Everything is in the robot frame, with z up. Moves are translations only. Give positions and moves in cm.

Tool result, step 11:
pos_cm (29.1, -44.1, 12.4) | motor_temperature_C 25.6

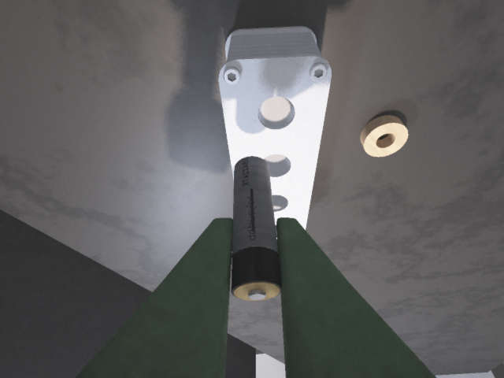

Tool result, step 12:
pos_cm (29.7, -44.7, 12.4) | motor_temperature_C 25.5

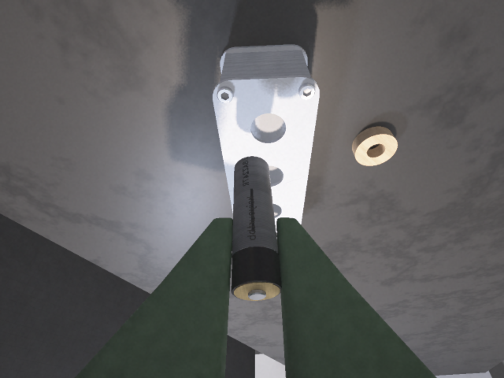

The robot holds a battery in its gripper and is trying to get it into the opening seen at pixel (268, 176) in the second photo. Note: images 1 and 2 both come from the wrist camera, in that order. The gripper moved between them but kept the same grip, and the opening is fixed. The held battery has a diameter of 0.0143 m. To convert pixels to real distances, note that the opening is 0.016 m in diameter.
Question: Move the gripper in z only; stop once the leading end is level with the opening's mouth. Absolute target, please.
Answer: (29.7, -44.7, 10.3)
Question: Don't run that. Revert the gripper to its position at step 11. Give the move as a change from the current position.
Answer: (-0.6, 0.6, 0.0)
